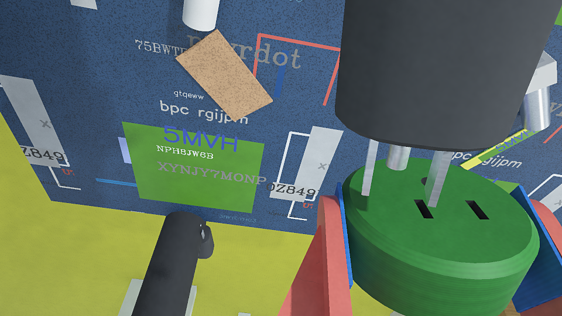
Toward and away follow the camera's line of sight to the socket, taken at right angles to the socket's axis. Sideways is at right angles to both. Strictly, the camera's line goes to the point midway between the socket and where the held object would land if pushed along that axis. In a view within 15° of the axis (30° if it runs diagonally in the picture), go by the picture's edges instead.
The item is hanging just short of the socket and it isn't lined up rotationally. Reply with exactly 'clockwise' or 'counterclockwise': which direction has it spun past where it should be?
clockwise
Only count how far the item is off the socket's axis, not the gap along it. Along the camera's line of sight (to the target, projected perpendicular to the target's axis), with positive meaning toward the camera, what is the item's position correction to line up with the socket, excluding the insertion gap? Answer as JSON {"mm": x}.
{"mm": -12.4}
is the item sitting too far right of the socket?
no
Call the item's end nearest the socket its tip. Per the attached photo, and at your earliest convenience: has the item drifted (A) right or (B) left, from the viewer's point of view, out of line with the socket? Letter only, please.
B
